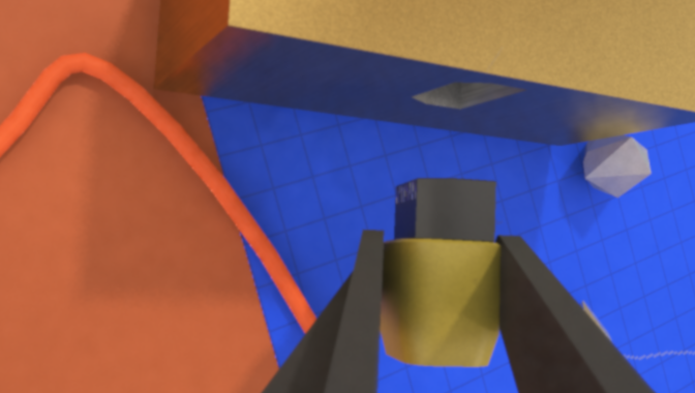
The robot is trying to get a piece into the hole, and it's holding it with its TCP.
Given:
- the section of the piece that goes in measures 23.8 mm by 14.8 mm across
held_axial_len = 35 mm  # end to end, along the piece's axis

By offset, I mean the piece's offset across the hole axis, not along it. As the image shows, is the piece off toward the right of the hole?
No
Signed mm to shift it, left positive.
-4.0 mm
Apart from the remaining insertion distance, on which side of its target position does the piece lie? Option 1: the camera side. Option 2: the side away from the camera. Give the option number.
1
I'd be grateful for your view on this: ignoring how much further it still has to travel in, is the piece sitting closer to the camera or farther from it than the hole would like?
closer
